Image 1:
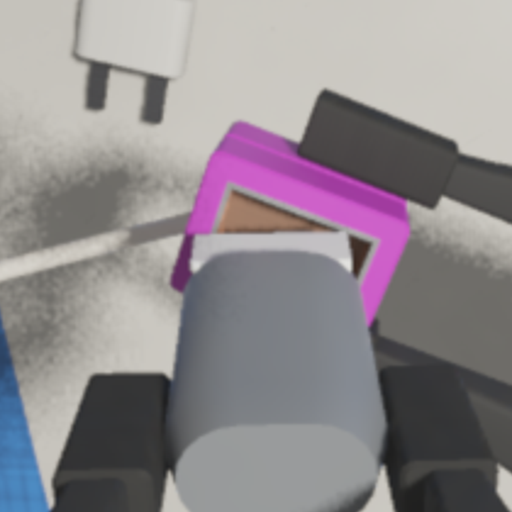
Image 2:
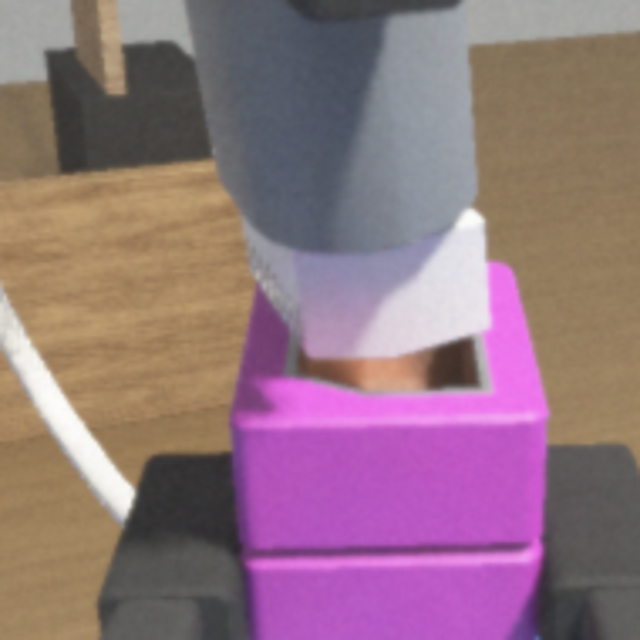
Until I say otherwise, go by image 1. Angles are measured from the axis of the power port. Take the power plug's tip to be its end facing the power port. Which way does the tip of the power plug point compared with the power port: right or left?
Left
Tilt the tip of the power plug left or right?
Right
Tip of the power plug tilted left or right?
Left
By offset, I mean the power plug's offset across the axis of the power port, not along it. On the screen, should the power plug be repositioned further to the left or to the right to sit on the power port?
It should be repositioned further to the right.
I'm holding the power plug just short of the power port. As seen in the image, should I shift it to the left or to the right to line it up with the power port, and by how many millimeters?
To the right, 1 mm
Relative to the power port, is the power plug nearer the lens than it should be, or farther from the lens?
Farther
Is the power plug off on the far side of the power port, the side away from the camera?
Yes
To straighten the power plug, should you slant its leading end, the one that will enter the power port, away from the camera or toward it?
away
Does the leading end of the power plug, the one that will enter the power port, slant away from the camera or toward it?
toward
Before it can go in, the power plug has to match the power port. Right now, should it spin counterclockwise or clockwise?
clockwise
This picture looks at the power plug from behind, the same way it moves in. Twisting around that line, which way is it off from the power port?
Counterclockwise.
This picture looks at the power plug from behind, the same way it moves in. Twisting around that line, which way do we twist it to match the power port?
Clockwise.
